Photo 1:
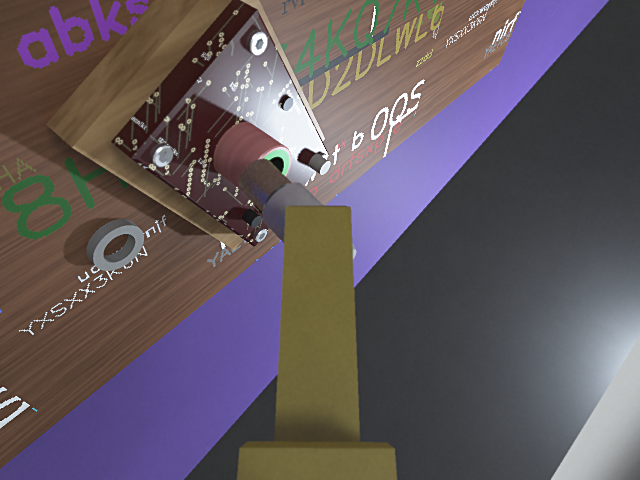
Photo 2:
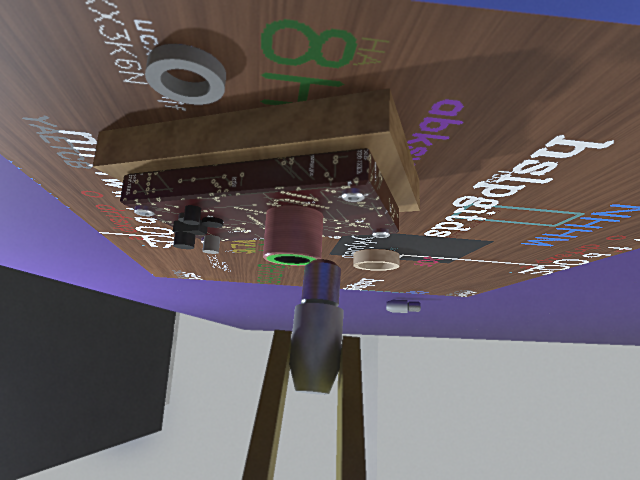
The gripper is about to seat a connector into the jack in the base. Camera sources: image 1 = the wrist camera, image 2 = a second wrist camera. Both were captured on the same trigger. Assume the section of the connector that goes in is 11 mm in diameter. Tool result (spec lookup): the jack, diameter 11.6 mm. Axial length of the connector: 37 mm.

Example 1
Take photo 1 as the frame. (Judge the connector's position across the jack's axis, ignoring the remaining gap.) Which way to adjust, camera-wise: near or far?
Far.
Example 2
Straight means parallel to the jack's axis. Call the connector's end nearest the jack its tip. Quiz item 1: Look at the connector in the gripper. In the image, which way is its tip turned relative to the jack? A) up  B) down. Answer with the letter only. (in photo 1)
A
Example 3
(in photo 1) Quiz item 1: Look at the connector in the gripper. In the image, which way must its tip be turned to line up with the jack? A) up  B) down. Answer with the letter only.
B
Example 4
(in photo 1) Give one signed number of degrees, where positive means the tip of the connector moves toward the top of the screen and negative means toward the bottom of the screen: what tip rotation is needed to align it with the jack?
-8
